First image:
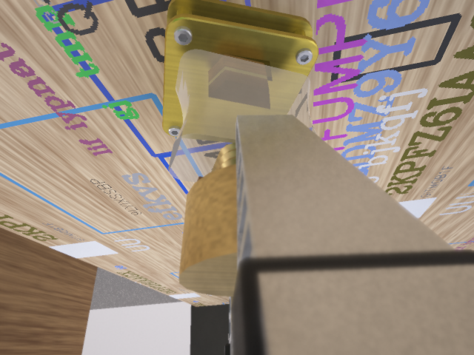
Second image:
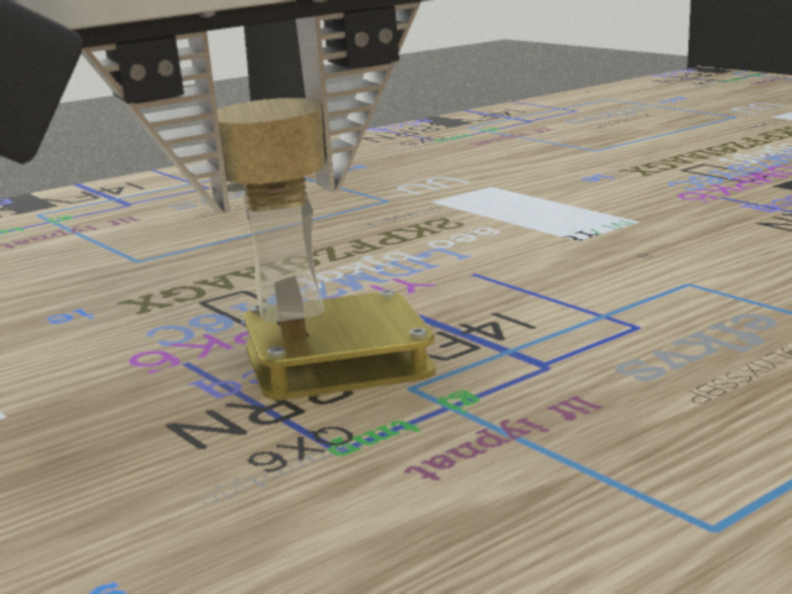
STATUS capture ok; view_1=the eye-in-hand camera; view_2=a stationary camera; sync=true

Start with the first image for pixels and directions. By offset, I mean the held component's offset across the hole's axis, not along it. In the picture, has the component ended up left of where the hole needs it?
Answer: Yes
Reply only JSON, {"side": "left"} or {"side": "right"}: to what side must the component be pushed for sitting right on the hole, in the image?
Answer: {"side": "right"}
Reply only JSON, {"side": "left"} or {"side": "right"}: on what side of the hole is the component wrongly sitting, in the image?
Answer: {"side": "left"}
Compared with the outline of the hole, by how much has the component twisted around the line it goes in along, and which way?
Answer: Clockwise, 4°.
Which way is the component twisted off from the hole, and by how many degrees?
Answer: Clockwise, 4°
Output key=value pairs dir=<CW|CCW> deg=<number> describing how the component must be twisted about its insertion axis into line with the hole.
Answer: dir=CCW deg=4
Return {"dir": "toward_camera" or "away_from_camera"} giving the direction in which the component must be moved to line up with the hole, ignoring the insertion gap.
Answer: {"dir": "away_from_camera"}
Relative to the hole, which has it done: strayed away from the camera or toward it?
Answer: toward
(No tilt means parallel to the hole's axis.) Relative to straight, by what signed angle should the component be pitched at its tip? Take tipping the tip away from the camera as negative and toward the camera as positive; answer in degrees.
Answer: +3°
